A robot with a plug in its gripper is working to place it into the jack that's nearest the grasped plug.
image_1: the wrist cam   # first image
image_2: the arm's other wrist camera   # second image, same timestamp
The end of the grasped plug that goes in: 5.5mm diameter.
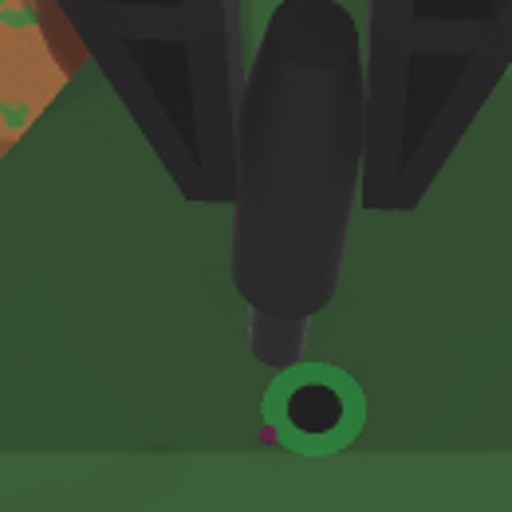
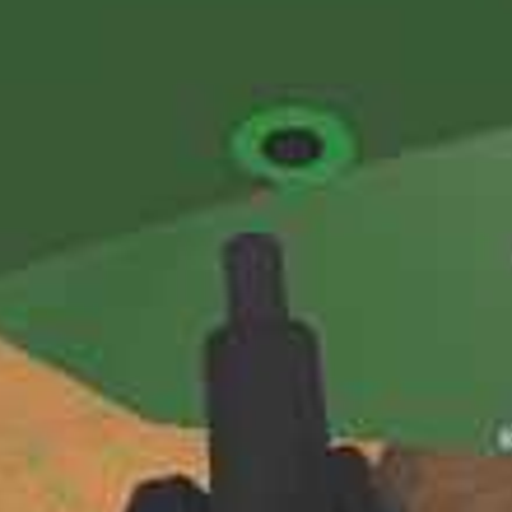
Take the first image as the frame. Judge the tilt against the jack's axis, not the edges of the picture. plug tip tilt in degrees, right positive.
-6
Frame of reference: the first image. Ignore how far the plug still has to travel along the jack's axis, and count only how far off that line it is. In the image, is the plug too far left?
Yes
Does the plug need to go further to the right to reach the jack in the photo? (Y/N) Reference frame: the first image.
Y
